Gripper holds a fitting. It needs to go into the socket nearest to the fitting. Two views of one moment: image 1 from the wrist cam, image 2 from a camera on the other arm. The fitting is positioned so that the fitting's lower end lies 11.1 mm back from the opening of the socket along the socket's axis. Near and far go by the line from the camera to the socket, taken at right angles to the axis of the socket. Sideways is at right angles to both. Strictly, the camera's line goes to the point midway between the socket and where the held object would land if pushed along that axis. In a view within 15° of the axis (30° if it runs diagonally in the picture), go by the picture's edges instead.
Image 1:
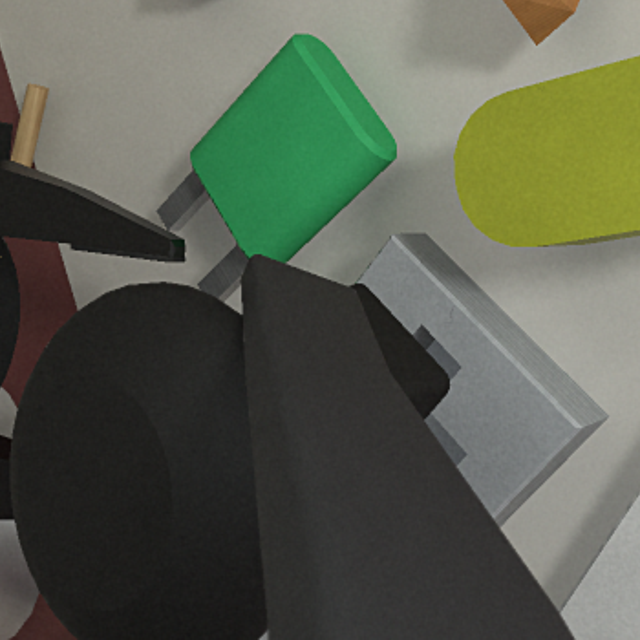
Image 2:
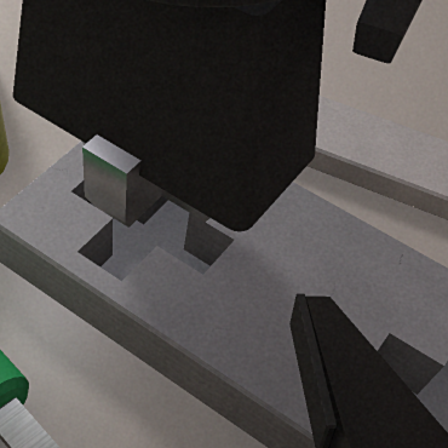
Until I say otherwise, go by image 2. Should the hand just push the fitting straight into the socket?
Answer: Yes. It's lined up and straight, so slide it straight in.
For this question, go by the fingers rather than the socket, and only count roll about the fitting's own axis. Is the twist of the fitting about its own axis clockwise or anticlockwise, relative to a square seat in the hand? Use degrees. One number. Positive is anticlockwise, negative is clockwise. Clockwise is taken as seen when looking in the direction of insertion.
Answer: -13
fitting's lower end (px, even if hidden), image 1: (361, 417)
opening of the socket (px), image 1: (390, 405)
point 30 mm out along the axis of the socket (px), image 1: (298, 430)
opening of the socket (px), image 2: (151, 215)
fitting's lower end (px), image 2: (157, 173)
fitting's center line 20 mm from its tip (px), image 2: (165, 84)
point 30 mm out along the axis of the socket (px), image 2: (161, 92)
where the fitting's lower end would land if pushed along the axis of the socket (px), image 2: (153, 213)
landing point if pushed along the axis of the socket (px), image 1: (393, 409)
